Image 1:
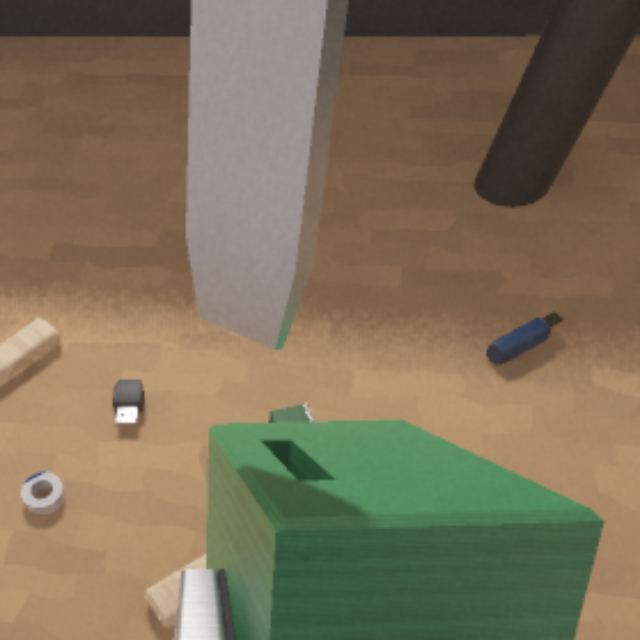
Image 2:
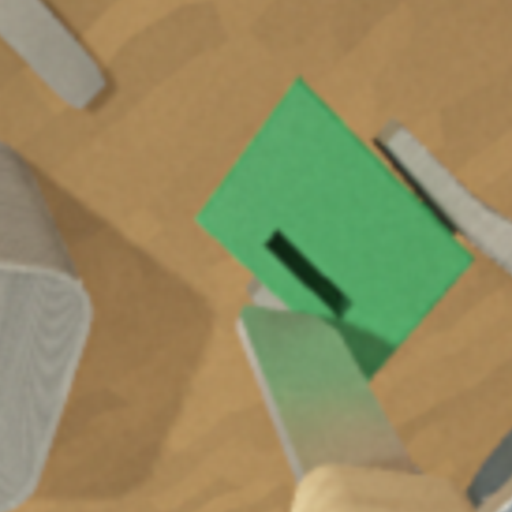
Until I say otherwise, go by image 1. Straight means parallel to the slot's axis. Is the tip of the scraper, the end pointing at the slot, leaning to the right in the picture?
No
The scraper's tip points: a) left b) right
a
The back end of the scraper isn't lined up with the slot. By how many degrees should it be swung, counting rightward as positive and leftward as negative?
-3°
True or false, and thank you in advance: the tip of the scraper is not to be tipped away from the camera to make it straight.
True
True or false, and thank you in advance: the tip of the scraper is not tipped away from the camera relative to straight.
False
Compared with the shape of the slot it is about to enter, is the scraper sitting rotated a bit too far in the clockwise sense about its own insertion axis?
No
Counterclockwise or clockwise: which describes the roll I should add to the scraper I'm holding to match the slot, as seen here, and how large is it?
Clockwise, 29°.
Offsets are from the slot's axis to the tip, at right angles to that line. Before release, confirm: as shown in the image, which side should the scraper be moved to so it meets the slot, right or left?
Right
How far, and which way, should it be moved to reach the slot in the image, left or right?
6.6 mm right
